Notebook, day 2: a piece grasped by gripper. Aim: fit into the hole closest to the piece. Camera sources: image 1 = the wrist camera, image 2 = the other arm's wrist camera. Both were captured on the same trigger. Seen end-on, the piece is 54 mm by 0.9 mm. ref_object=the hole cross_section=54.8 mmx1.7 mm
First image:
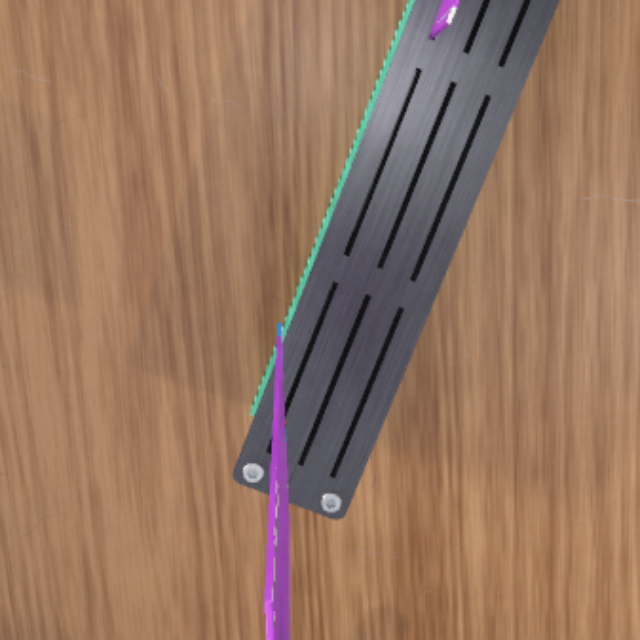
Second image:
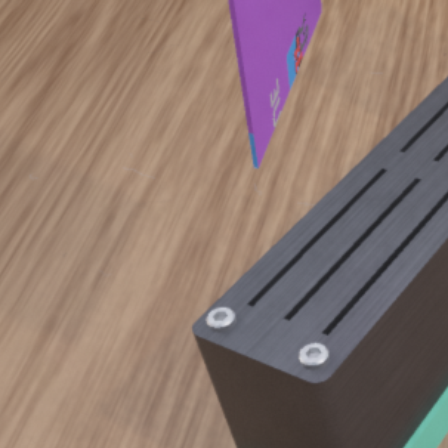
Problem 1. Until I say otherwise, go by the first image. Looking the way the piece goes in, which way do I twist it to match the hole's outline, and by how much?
Clockwise, 22°
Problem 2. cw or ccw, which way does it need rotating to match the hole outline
cw
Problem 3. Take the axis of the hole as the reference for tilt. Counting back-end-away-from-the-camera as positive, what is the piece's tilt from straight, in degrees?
2 degrees
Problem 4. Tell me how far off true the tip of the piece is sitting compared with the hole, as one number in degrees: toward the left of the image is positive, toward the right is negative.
8°
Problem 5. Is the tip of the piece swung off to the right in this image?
No.
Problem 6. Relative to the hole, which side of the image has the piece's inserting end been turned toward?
Left
